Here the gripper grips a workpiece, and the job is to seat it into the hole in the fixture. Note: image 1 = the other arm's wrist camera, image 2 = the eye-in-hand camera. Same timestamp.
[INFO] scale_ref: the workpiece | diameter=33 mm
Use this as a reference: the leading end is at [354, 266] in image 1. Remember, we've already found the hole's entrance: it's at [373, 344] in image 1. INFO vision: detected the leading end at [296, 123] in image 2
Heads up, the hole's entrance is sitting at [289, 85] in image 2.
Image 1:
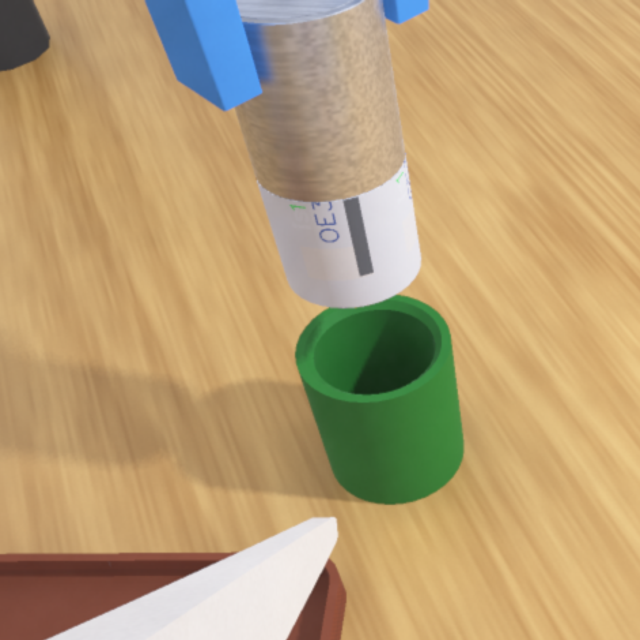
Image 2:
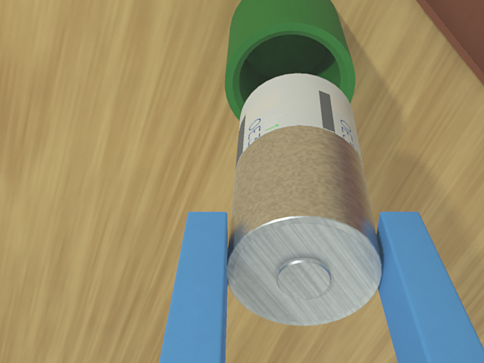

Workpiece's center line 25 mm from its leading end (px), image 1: [332, 169]
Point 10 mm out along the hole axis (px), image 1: [366, 316]
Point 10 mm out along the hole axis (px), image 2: [291, 99]
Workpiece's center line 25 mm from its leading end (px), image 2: [298, 175]
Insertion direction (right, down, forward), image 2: [0.02, -0.57, 0.82]
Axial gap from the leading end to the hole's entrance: 26.4 mm
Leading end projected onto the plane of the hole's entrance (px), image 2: [292, 83]
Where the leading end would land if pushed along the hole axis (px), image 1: [372, 347]
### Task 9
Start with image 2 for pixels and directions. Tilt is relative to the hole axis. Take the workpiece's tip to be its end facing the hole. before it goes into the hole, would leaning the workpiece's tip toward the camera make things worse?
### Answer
yes
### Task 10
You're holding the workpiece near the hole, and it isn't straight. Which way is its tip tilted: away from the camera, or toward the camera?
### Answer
toward
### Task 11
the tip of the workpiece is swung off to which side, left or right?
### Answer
right
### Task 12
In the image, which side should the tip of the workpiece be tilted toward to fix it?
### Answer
Left
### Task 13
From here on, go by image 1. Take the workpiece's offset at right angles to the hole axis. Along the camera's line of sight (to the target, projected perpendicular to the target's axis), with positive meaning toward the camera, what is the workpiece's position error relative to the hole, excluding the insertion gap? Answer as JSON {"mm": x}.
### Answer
{"mm": 1.0}
